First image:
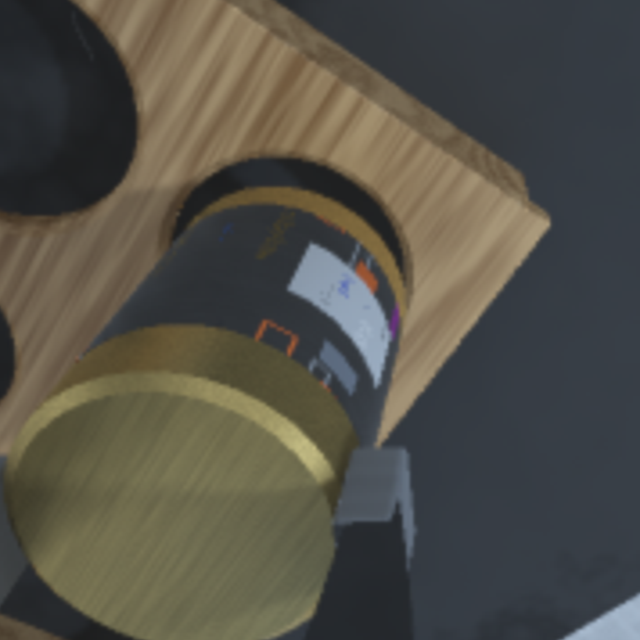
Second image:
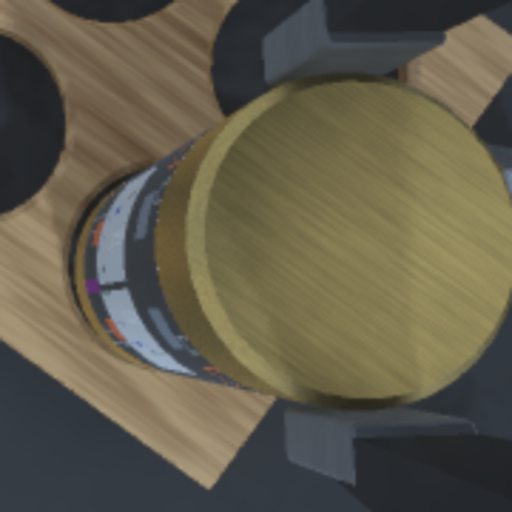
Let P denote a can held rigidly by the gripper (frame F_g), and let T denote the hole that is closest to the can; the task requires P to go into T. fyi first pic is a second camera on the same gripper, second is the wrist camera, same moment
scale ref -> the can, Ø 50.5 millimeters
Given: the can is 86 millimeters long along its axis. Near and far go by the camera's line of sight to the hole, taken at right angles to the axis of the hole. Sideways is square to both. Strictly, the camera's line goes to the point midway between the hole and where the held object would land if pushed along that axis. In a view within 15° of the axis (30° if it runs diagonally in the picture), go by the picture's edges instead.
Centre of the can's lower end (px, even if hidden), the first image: (290, 297)
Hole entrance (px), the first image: (287, 274)
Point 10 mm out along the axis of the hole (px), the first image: (281, 293)
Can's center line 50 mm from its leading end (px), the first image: (235, 410)
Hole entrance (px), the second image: (169, 264)
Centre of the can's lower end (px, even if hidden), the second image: (172, 270)
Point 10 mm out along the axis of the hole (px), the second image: (180, 264)
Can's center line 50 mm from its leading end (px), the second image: (257, 256)
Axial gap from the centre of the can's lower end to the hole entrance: 8.7 mm
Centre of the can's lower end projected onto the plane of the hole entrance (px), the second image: (163, 270)
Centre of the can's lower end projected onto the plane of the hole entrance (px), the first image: (295, 280)

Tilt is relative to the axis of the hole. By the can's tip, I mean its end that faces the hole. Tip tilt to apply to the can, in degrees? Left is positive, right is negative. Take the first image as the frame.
+4°

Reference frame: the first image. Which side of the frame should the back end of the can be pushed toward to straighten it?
Right
